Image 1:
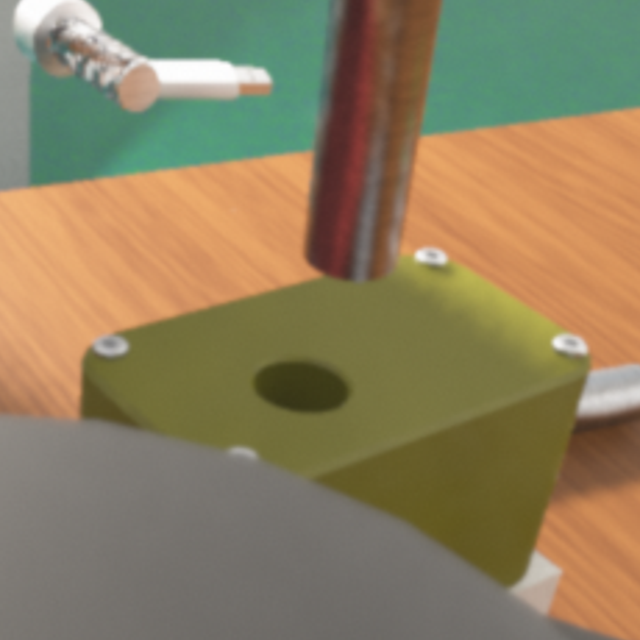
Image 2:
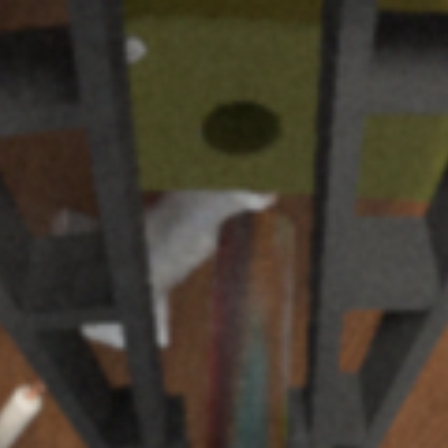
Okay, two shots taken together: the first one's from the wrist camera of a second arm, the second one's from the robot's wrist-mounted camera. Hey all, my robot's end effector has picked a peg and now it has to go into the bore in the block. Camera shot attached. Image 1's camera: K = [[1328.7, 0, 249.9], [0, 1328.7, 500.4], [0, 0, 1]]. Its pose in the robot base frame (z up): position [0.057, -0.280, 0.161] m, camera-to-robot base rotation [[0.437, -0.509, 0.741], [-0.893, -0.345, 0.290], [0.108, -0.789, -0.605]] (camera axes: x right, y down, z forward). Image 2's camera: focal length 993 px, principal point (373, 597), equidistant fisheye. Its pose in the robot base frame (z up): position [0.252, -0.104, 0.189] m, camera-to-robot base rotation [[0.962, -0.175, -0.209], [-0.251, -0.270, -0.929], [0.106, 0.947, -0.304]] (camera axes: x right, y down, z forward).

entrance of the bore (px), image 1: (301, 383)
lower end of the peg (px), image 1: (350, 254)
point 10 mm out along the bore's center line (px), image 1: (310, 322)
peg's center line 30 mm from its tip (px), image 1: (380, 36)
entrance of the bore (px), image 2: (240, 130)
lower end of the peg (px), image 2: (256, 232)
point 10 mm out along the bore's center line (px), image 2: (242, 170)
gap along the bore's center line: 22 mm
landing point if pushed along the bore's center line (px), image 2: (251, 143)
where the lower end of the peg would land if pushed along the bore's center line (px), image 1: (327, 389)

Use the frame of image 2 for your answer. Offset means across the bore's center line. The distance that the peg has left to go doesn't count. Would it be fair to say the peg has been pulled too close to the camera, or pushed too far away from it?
pushed

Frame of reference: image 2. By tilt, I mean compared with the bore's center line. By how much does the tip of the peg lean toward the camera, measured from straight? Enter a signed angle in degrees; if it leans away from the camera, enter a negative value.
2°

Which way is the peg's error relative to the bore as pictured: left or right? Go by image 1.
Right

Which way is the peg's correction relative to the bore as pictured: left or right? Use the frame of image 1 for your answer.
Left
